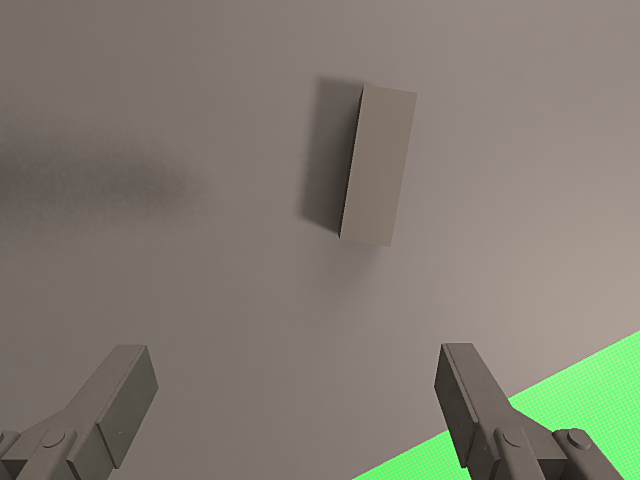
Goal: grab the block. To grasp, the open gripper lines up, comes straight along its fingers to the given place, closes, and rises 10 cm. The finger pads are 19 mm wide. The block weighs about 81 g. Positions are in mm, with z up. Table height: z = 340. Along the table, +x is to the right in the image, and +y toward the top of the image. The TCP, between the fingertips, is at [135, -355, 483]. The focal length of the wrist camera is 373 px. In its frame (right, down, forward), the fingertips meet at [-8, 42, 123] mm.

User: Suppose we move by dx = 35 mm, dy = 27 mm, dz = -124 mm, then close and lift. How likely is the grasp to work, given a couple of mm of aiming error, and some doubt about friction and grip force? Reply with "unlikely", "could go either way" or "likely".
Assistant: likely

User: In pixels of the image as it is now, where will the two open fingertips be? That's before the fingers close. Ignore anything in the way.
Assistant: [291, 242] and [435, 241]

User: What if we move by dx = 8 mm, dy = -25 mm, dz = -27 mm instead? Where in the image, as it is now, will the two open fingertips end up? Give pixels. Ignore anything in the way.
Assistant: [204, 394] and [434, 393]

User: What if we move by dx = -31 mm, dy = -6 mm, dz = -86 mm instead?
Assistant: [167, 308] and [334, 307]
